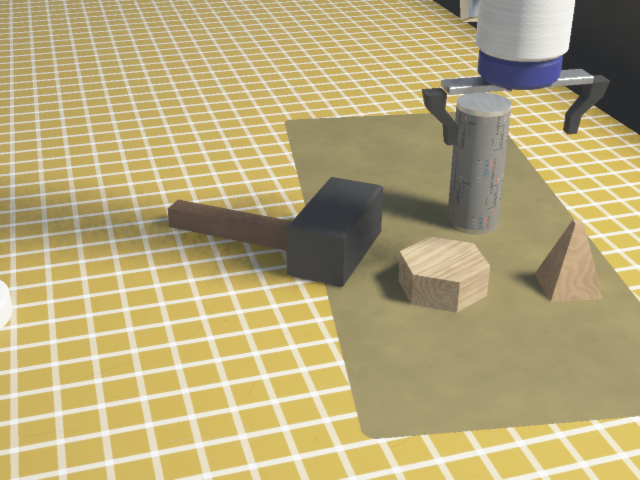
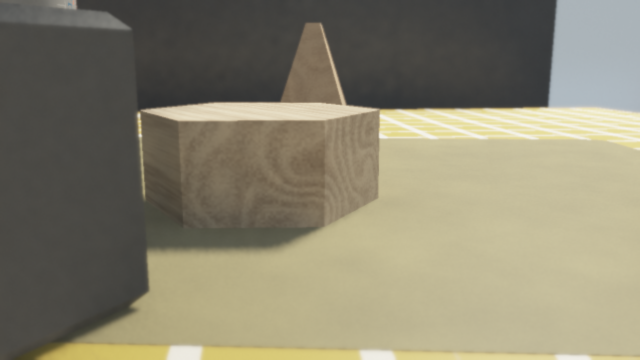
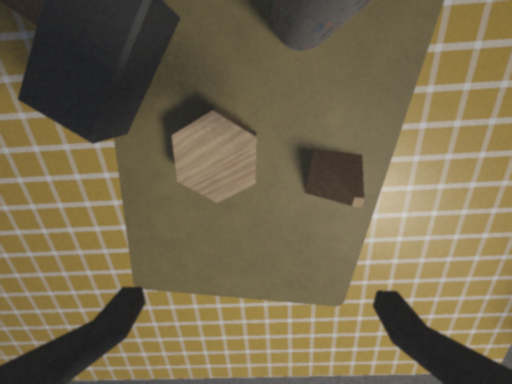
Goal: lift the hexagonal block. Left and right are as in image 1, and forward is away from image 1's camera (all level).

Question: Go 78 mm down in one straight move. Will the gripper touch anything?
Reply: No.
